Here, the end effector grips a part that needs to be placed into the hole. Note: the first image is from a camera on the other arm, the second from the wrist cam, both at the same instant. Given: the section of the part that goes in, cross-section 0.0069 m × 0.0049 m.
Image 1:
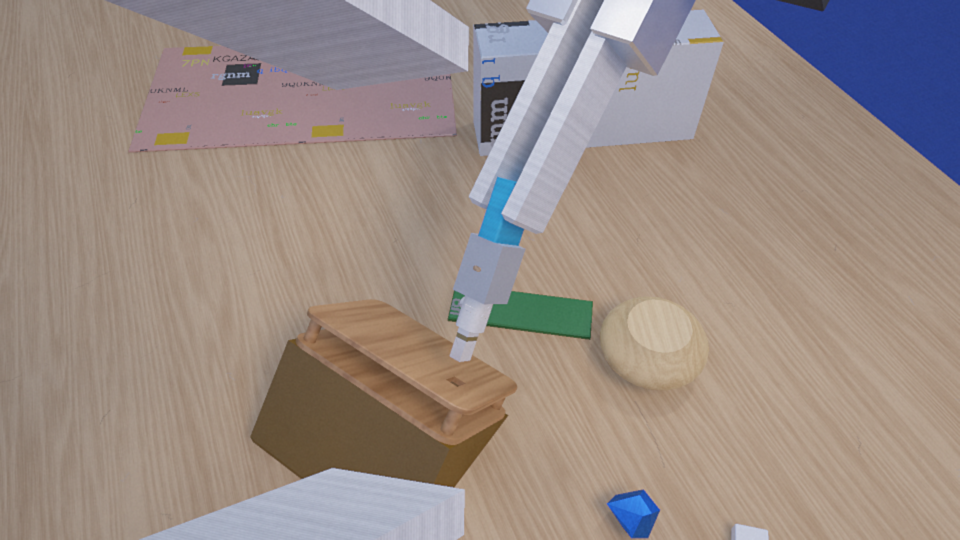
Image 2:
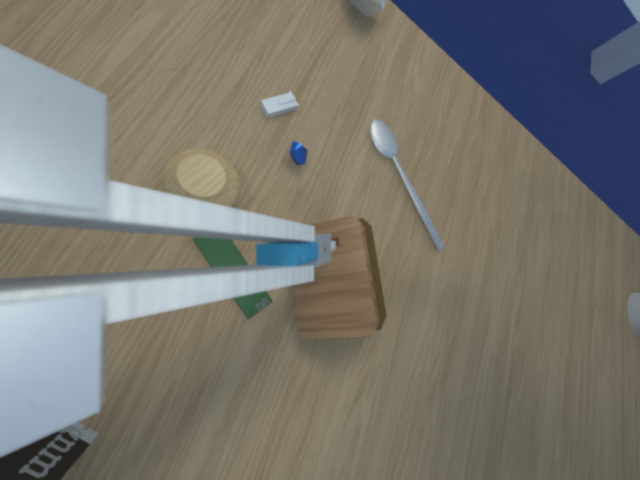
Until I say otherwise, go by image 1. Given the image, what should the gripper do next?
Tilt the part's tail end 6° to the right and 2° nearer to the camera, pivoting on its leading end. Turn it 10° anticlockwise, as seen from its tail end. Shift the part 2.3 mm to the right and 0.9 mm nearer to the camera. Then guide it straight in.
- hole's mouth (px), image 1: [455, 381]
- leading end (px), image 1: [459, 358]
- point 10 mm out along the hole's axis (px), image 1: [466, 358]
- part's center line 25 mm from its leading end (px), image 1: [480, 296]
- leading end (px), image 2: [330, 245]
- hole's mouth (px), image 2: [333, 242]
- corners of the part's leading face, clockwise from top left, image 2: [325, 241], [335, 241], [335, 248], [325, 248]
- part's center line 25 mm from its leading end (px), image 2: [317, 247]
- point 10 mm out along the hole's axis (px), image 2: [329, 241]
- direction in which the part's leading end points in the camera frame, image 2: [0.34, -0.07, 0.94]
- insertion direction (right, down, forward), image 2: [0.35, 0.03, 0.94]
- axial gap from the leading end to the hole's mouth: 8.6 mm
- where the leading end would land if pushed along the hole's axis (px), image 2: [334, 245]
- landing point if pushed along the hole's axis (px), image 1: [450, 378]

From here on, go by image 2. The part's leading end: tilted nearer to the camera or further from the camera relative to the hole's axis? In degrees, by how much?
further, 2°

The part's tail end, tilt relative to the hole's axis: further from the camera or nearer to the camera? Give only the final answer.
nearer
